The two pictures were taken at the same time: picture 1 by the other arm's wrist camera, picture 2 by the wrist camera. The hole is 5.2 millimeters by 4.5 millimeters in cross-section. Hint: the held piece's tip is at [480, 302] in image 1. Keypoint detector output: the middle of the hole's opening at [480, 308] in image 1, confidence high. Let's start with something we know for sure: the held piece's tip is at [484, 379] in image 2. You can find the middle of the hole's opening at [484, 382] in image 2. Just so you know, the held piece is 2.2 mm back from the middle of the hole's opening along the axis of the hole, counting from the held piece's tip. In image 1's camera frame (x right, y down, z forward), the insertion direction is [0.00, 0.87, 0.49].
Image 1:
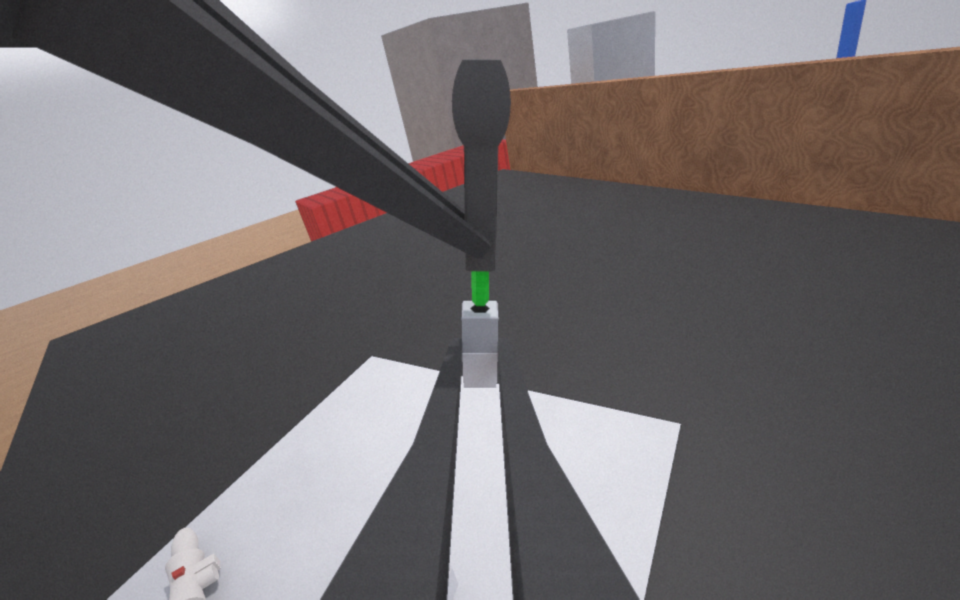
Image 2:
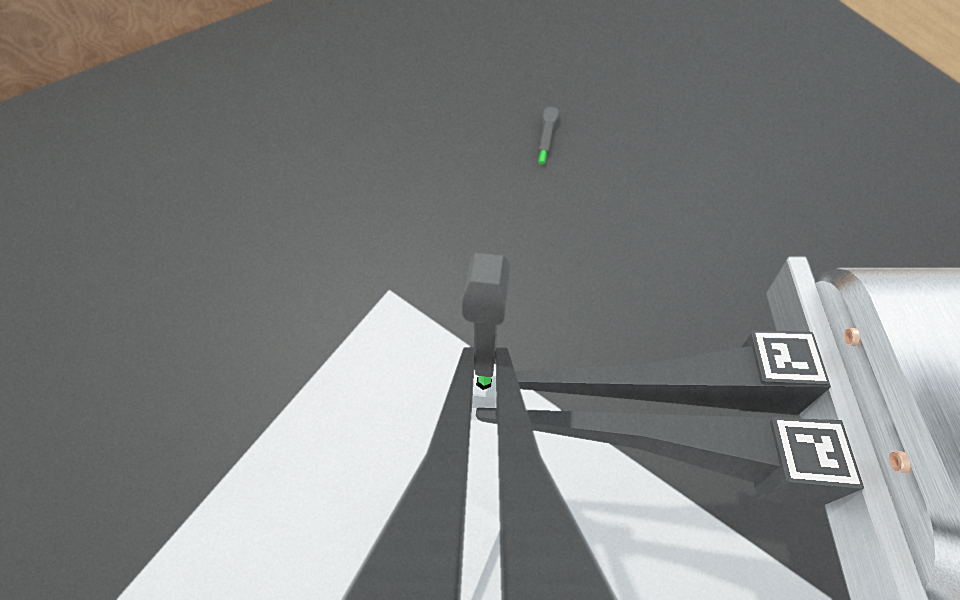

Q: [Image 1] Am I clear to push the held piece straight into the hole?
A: Yes. It's lined up and straight, so push it straight in.
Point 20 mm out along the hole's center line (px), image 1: [480, 238]
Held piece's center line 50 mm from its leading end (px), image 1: [481, 94]
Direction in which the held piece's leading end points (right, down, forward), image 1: [0.00, 0.87, 0.50]
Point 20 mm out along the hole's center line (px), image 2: [484, 353]
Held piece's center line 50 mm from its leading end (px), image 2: [486, 286]
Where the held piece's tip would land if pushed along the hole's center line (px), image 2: [484, 382]
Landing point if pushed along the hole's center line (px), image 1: [480, 309]
